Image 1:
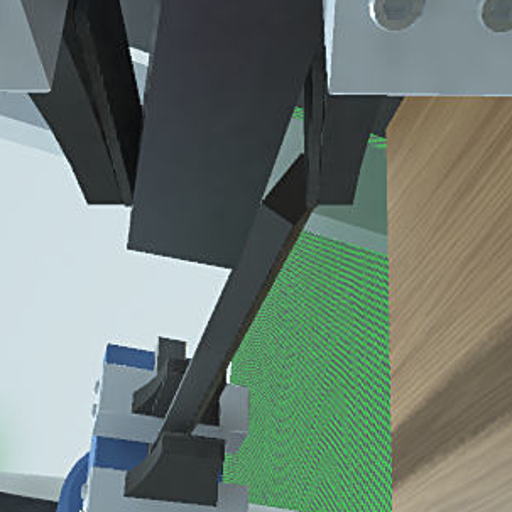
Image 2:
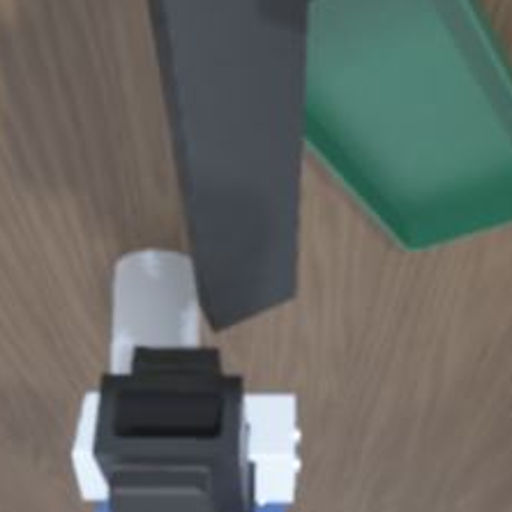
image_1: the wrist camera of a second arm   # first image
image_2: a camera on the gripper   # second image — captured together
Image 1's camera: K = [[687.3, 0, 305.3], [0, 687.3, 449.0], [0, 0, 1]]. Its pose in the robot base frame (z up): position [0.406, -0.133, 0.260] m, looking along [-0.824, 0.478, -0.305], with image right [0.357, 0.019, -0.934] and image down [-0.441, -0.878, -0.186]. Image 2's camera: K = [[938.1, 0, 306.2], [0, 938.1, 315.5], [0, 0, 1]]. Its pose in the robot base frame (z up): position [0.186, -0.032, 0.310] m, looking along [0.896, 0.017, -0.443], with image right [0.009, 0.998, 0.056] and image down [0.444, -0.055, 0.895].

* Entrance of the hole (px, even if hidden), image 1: [186, 193]
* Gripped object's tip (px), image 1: [298, 187]
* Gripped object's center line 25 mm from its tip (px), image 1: [252, 279]
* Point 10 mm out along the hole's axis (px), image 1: [176, 240]
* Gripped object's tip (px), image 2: [247, 300]
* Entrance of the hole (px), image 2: [168, 413]
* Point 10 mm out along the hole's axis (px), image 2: [162, 389]
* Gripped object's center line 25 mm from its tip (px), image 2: [243, 225]
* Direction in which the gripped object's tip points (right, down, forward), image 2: [-0.03, 0.43, 0.90]
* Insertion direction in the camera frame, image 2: [-0.02, 0.48, 0.88]
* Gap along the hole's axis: 5.9 mm
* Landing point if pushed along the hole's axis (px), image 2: [248, 316]
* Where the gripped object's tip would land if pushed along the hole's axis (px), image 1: [309, 160]

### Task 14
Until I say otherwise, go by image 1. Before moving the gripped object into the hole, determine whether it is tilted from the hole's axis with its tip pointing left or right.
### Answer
Right

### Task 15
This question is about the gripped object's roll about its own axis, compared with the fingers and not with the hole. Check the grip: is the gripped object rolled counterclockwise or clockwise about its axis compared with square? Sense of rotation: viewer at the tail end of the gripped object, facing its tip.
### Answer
Counterclockwise

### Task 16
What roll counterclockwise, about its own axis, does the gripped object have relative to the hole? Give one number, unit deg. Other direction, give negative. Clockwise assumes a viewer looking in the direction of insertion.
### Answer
+27.7

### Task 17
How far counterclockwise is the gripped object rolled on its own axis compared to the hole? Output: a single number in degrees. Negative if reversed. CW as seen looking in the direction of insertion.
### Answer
+27.7

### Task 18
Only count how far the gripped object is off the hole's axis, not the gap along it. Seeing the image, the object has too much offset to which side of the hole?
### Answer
The right

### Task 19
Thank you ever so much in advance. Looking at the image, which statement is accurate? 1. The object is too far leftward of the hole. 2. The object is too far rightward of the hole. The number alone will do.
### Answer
2

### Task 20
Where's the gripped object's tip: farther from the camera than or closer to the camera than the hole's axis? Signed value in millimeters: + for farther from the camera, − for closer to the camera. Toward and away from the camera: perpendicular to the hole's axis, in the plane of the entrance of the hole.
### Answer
+16.7

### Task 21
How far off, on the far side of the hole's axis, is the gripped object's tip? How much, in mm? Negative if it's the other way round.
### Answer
+16.7
